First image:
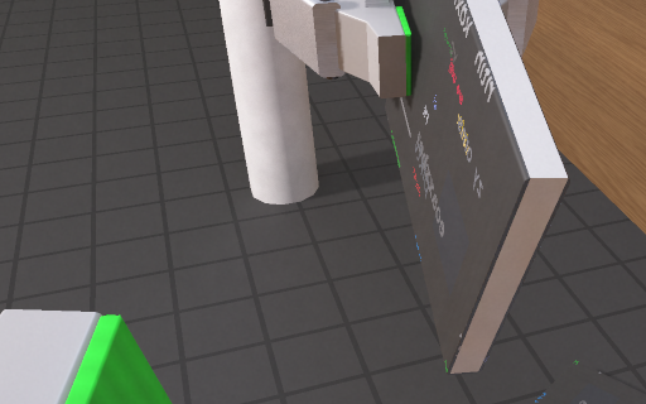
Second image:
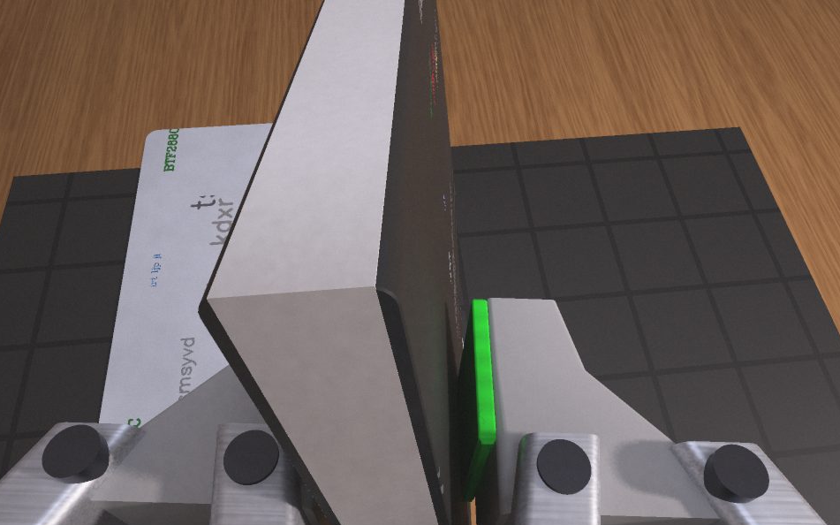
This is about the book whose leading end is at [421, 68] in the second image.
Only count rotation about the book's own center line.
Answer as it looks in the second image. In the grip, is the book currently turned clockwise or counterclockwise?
Counterclockwise
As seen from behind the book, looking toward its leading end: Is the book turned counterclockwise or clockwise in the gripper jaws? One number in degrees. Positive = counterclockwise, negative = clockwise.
9
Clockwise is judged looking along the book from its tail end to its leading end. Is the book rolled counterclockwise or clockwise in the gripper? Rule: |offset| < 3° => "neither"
Counterclockwise
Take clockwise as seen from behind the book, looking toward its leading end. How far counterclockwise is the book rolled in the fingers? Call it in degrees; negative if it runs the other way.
9
